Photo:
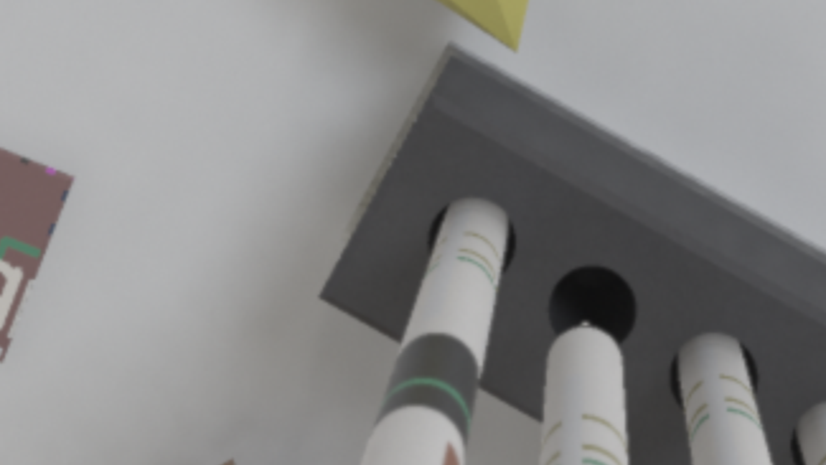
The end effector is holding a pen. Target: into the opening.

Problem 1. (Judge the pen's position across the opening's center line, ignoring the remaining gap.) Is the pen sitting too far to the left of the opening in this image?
Yes

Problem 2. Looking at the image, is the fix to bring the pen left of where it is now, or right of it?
The fix is to bring it right.

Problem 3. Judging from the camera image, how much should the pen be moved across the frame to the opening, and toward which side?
1 mm toward the right

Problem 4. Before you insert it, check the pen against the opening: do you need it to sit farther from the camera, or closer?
Farther

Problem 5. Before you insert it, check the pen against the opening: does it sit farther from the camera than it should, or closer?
Closer
